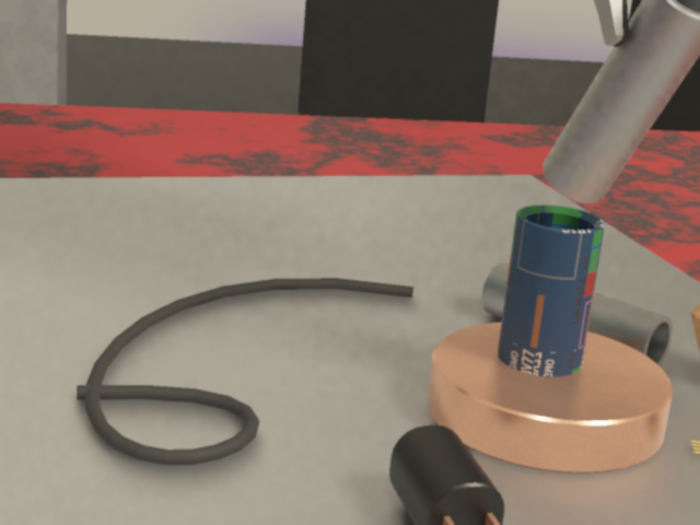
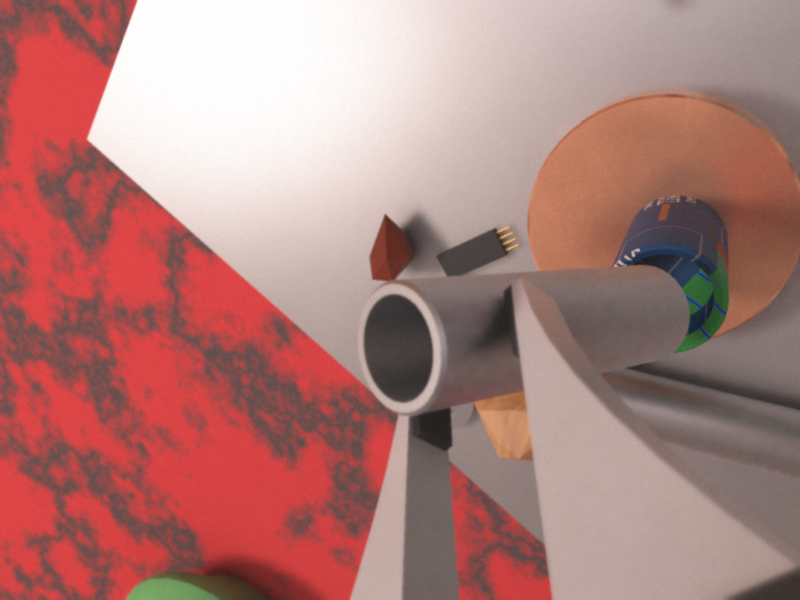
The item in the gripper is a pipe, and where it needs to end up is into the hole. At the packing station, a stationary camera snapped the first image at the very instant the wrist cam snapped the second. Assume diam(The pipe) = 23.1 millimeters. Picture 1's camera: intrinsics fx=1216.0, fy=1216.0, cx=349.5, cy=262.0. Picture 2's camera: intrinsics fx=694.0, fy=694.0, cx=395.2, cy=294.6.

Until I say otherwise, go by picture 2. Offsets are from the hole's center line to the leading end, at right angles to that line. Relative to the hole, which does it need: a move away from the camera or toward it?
away
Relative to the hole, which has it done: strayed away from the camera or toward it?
toward
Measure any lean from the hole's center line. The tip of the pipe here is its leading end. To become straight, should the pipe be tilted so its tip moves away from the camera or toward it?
It should be tilted so its tip moves toward the camera.
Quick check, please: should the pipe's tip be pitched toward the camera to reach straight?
Yes
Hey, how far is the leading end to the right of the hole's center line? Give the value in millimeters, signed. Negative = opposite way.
-4.0
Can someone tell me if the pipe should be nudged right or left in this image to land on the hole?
It should be nudged right.
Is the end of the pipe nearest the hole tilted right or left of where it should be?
right
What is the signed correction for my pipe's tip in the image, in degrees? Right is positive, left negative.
-28°
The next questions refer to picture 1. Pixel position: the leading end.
[574, 178]
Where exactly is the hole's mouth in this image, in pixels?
[560, 217]
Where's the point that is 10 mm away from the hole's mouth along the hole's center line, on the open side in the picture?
[564, 189]
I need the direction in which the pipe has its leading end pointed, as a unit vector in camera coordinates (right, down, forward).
[-0.32, 0.65, 0.69]
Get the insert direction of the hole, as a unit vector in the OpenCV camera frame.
[-0.08, 0.94, 0.33]
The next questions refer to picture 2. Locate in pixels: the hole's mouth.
[663, 300]
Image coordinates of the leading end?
[642, 313]
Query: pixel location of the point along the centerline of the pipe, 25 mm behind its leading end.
[580, 322]
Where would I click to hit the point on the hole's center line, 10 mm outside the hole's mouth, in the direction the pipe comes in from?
[660, 315]
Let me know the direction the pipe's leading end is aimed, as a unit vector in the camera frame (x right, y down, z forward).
[0.77, -0.06, 0.64]
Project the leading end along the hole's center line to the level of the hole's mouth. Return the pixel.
[648, 291]
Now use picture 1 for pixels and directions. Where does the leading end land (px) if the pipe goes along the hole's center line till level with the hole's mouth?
[567, 221]
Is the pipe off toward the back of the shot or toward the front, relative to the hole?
Toward the front
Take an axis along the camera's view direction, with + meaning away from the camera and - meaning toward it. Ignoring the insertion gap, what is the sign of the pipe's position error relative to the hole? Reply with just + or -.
-
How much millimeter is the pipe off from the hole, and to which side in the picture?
2.7 mm to the right
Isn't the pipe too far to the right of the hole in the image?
Yes
